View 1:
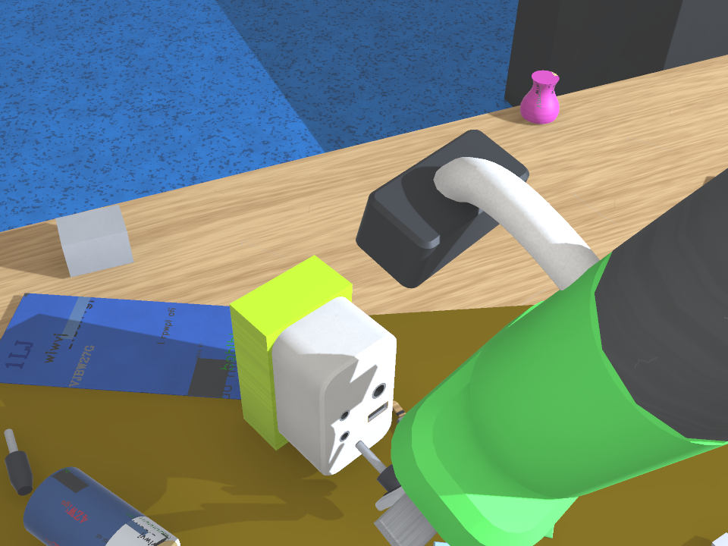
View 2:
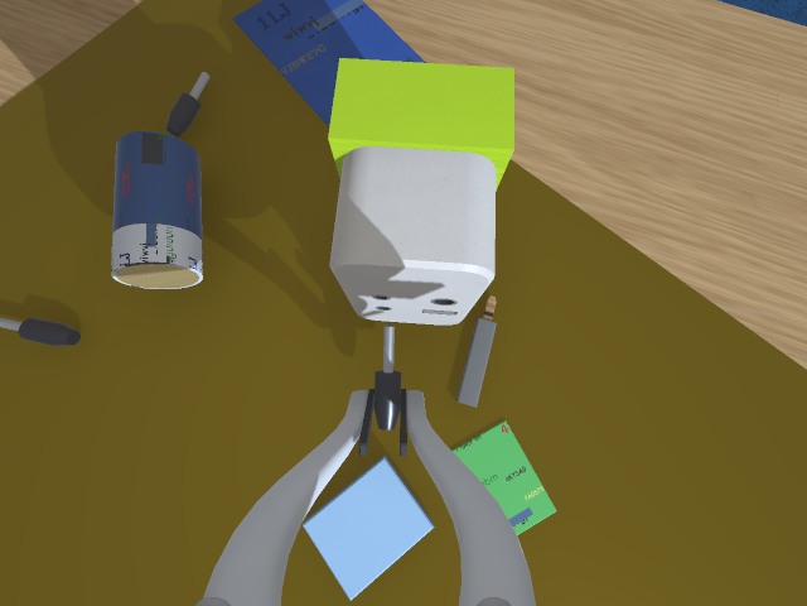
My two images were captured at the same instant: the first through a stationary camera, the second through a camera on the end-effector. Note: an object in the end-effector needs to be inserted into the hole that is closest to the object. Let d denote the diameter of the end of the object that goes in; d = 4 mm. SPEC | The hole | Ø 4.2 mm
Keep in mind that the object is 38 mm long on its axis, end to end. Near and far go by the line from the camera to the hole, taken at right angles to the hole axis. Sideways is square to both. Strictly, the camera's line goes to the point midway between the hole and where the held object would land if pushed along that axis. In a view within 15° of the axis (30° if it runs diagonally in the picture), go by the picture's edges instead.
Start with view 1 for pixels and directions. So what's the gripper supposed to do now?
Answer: Tilt the object's back end 5° toward the top of the picture and 15° nearer to the camera, pivoting on its tip. Move the object 1.8 mm toward the bottom of the picture and 2.3 mm nearer to the camera. Then guide it straight in.
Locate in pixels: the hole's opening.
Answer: (344, 436)
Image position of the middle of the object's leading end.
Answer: (357, 442)
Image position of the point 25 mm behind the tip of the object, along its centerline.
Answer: (395, 483)
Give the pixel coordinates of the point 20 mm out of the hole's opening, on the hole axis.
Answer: (374, 463)
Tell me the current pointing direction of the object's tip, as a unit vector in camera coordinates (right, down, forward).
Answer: [-0.68, -0.66, 0.31]
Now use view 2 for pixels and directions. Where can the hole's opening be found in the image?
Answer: (383, 308)
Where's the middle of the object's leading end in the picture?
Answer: (389, 325)
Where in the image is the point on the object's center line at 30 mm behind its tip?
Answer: (387, 404)
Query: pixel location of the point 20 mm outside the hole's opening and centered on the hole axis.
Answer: (378, 361)
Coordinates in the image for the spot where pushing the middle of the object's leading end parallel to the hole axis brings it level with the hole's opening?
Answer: (390, 309)
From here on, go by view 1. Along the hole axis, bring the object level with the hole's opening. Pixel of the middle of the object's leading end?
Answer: (348, 434)
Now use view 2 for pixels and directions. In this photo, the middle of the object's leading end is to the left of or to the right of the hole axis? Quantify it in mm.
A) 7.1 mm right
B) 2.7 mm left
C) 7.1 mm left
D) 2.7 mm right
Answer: D
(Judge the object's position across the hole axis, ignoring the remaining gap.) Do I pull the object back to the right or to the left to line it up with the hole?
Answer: left
